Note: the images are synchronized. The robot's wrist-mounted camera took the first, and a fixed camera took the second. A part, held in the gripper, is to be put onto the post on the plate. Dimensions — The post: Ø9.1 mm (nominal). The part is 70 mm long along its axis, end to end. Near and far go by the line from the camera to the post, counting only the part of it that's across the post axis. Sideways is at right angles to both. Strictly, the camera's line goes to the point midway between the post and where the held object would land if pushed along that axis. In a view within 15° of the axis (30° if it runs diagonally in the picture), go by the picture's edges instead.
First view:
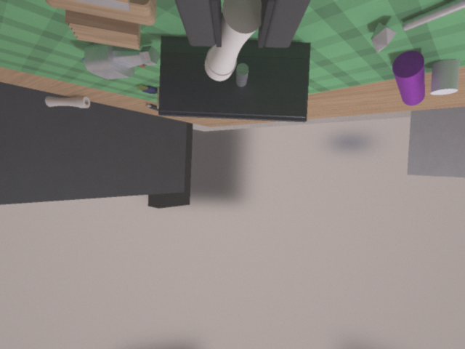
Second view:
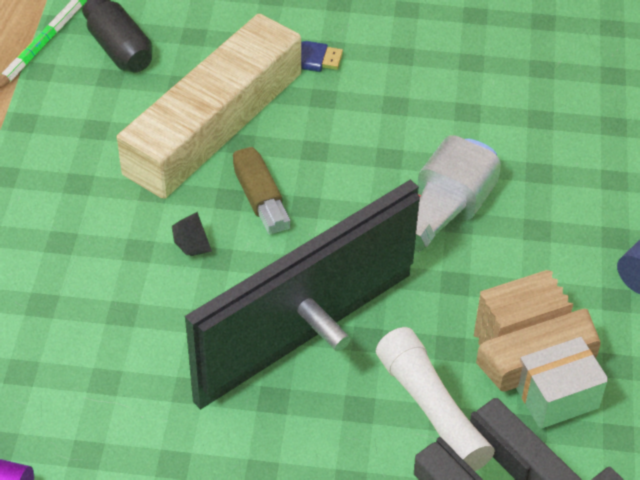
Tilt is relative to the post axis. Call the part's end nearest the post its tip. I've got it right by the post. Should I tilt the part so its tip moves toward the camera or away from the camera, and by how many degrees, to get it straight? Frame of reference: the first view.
Tip toward the camera, 3°

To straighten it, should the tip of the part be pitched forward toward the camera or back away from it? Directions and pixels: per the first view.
The tip should be pitched forward toward the camera.

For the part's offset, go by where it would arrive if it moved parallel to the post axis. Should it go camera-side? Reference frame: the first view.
No.

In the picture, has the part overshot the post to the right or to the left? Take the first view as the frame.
It has overshot to the left.

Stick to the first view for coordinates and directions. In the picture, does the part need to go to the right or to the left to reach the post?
It needs to go to the right.

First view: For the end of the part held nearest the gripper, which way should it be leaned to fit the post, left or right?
left

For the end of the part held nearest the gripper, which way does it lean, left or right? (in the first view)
right
